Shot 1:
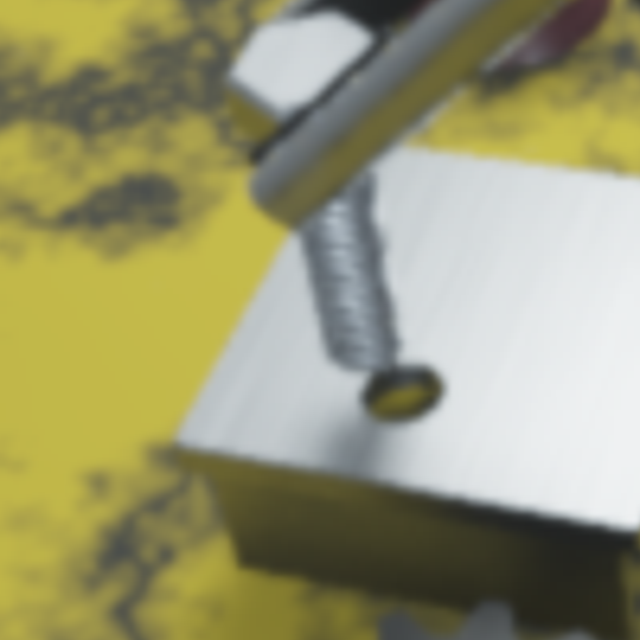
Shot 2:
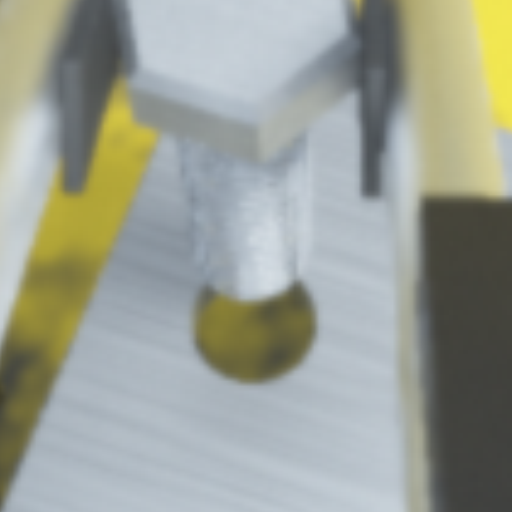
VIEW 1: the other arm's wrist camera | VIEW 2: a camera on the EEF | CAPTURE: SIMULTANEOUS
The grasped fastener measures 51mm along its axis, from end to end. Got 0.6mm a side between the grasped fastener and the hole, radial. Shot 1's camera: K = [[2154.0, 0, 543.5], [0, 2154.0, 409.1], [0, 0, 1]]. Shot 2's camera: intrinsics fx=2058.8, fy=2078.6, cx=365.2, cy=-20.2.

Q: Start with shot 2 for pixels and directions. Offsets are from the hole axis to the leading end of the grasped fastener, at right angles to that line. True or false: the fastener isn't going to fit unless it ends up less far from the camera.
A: True

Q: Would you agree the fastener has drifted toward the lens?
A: No

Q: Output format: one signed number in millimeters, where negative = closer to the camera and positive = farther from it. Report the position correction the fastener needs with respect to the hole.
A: -4.1
